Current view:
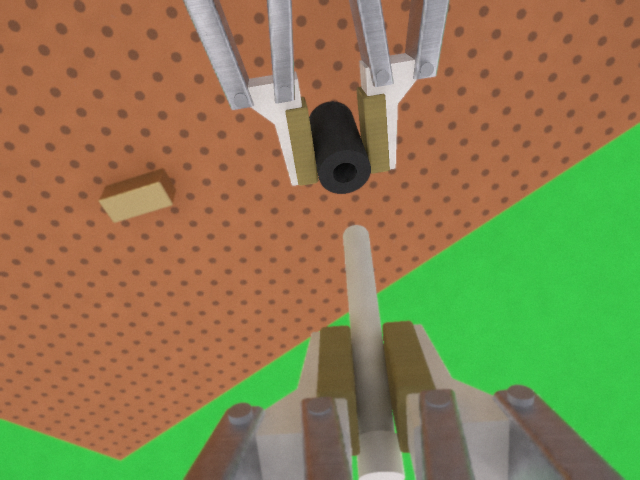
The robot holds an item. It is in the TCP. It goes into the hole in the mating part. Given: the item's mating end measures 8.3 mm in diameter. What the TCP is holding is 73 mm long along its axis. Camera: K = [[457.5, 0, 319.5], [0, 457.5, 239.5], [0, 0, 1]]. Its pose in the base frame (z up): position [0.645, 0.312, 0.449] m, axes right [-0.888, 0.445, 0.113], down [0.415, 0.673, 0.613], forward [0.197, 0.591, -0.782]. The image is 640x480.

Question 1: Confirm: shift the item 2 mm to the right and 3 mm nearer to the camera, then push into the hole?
No. Tilt the item's tail end 6° to the right, pivoting on its tip. Then make that move, and guide it straight in.
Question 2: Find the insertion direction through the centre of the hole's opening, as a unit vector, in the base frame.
[-0.04, -0.10, -0.99]
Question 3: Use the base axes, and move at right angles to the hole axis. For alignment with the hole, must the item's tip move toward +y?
no
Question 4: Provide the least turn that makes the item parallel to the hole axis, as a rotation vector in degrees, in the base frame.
[0, -7, 1]
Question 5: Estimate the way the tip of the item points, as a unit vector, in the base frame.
[-0.15, -0.10, -0.98]
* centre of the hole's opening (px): (344, 172)
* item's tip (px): (355, 233)
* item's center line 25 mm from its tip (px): (362, 296)
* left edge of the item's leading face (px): (344, 235)
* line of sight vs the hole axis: 37°
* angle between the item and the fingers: 31°
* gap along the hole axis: 29 mm
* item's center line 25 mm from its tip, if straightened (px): (371, 292)
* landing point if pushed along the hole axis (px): (341, 180)
